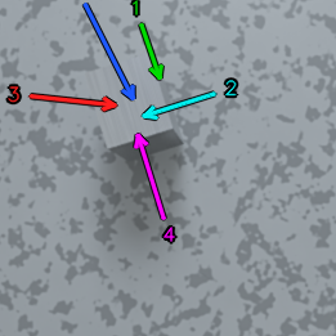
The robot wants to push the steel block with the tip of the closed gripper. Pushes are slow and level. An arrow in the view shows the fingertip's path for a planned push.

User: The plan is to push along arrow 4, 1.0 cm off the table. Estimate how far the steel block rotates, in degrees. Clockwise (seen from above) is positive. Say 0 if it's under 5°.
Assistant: 18
